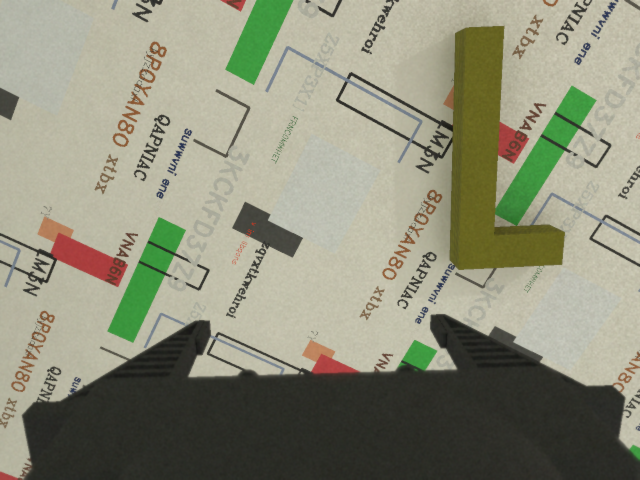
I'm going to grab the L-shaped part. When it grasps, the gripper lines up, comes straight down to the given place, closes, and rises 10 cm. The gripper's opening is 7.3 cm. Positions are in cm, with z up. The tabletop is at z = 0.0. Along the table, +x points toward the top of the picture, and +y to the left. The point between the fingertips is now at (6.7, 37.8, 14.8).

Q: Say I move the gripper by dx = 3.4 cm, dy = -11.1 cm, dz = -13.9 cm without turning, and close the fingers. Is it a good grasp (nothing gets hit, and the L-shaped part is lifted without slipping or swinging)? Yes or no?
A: Yes
